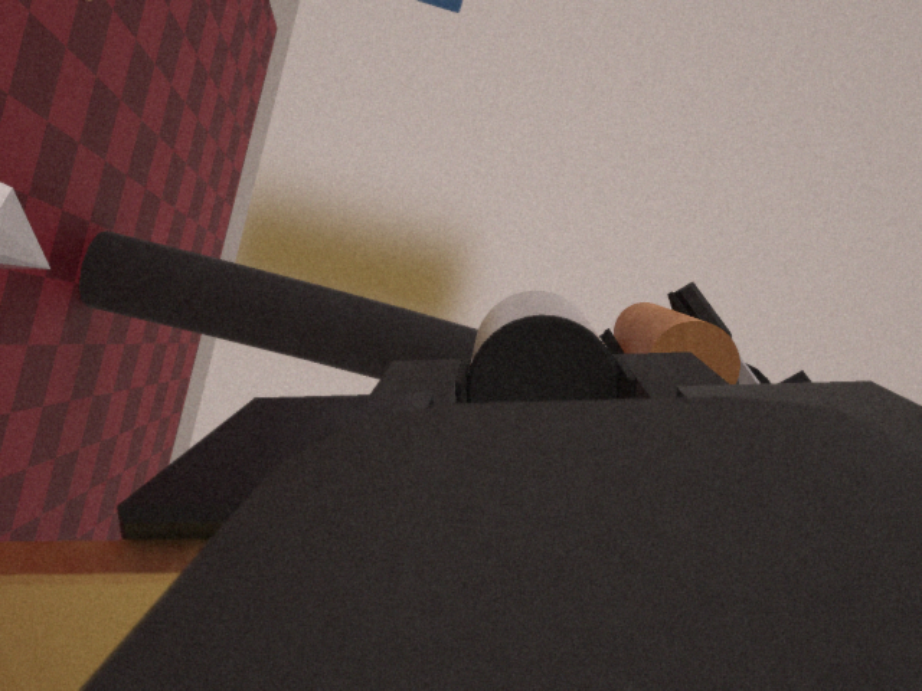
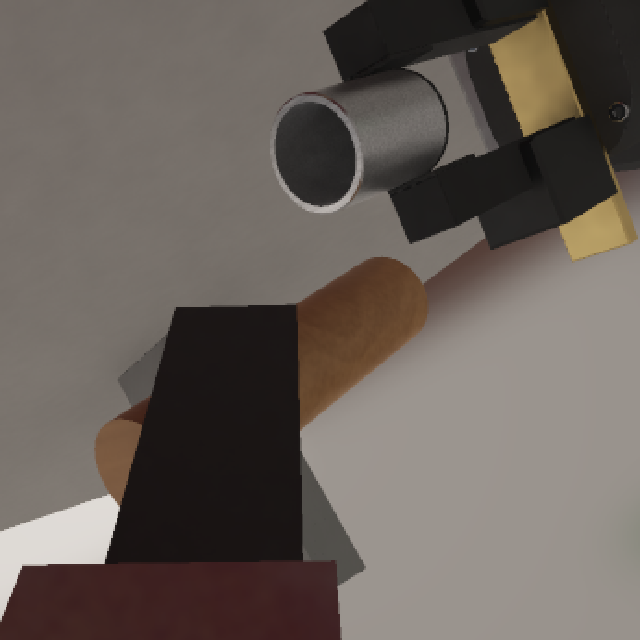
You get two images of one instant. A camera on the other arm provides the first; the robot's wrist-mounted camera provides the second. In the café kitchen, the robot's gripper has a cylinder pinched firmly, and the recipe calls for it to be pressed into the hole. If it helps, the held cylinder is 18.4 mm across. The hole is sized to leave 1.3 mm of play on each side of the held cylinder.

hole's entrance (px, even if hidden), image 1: (534, 349)
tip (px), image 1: (693, 365)
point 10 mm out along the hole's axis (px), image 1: (532, 340)
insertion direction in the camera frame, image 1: [-0.06, 0.20, -0.98]
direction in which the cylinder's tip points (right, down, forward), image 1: [-0.12, 0.11, -0.99]
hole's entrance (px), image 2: (314, 155)
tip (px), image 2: (386, 300)
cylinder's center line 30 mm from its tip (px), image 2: (306, 358)
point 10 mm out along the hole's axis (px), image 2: (282, 166)
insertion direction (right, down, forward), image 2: [0.66, -0.39, 0.65]
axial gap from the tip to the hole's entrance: 2.3 mm
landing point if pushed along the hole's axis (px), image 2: (393, 296)
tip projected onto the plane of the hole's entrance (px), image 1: (696, 368)
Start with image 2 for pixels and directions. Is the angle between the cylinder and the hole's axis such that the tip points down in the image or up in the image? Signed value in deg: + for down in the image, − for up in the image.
-3.1
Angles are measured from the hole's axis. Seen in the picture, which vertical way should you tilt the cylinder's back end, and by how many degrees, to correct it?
Up, 3.1°
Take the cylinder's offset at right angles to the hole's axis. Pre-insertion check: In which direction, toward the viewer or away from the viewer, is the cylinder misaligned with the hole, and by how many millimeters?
Toward the viewer, 4.7 mm
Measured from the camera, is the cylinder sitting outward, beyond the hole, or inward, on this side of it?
Inward
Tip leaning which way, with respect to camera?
Away from the camera.
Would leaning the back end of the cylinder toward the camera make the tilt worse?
Yes
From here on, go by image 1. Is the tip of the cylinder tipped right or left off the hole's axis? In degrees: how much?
left, 3.3 degrees
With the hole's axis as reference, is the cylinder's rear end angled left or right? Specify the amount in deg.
right, 3.3 degrees
